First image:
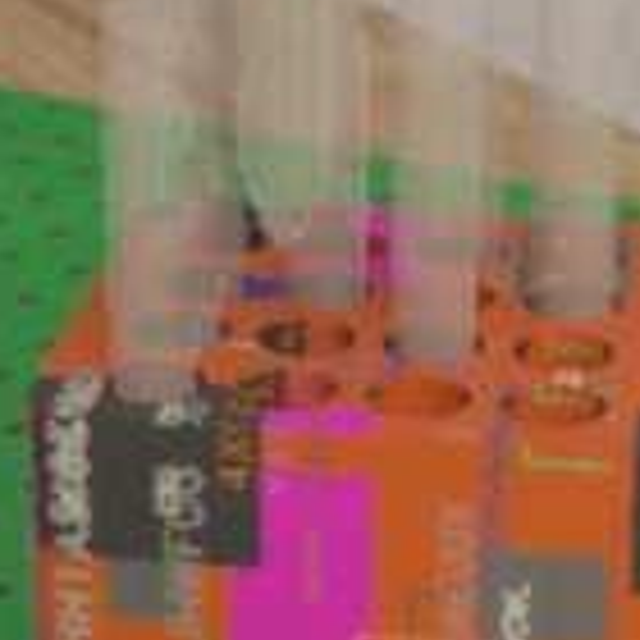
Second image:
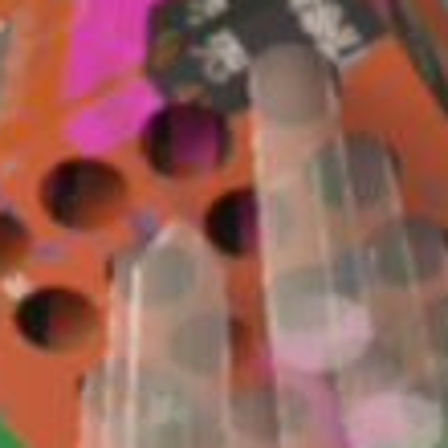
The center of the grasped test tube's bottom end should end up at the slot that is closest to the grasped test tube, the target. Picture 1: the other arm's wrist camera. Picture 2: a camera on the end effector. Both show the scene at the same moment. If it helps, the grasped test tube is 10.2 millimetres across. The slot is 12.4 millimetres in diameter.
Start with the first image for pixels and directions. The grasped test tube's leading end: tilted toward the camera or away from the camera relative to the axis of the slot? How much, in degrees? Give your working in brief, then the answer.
Leading end at (286, 244)
20 mm back along its center line: (284, 78)
If it were straight, that would be at (284, 78)
The difference has a component of 0.0 px away from the camera
At about 2.65 px/mm, that's 0.0 / 2.65 = 0.0 mm
Its back end leans asin(0.0 / 20) = 0° that way
=> 0 deg
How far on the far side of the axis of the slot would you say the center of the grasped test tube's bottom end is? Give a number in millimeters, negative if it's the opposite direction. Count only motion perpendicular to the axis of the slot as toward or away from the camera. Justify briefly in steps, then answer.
The first image: leading end at (286, 244), slot at (284, 388)
The second image: leading end at (179, 227), slot at (185, 141)
Let g be the gap along the axis, d the offset away from the first image's camera, and s the offset to the right in the first image
s ≈ 0.3 mm
In the first image it looks 16.6 mm out along the axis: 0.91 g + 0.4 d = 16.6
In the second image it looks -0.8 mm across the axis (right is positive): 0.67 d - 0.74 s = -0.8
Solving: g = 18.6 mm, d = -0.9 mm
=> -0.9
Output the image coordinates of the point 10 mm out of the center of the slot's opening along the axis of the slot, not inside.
(284, 309)
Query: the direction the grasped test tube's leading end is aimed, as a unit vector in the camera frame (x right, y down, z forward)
[0.02, 0.96, 0.28]
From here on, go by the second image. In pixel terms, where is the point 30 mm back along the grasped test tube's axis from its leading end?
(179, 407)
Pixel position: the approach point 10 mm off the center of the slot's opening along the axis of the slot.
(185, 187)
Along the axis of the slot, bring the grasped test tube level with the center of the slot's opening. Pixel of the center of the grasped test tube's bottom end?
(179, 139)
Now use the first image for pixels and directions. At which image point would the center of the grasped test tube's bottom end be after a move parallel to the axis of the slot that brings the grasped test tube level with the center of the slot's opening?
(287, 391)
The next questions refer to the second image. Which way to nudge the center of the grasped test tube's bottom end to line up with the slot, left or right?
Right
